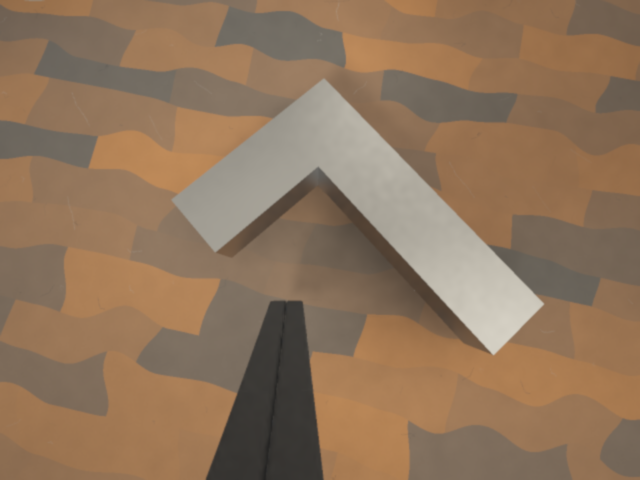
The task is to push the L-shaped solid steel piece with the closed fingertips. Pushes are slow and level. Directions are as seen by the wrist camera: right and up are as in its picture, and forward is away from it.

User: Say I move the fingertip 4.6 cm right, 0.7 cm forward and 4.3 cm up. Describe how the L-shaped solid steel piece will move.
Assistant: It slides, and turns counterclockwise by about 25° (seen from above).

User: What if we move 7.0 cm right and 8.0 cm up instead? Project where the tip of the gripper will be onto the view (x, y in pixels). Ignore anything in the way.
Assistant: [495, 76]

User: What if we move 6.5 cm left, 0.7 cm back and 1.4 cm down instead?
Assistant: [77, 363]

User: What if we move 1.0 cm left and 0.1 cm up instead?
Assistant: [258, 309]

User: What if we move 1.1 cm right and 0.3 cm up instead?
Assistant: [321, 303]

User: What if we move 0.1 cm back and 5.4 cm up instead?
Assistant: [287, 150]
